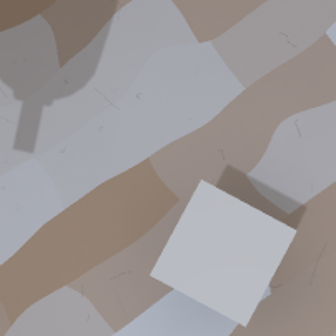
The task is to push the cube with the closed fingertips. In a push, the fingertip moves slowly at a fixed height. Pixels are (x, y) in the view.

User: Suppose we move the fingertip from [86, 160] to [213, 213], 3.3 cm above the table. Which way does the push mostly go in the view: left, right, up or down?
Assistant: right

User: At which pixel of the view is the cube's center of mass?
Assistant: [227, 256]

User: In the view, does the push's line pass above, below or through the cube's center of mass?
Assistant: Above it

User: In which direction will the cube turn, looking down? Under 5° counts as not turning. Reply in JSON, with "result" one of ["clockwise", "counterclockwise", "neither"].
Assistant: {"result": "clockwise"}
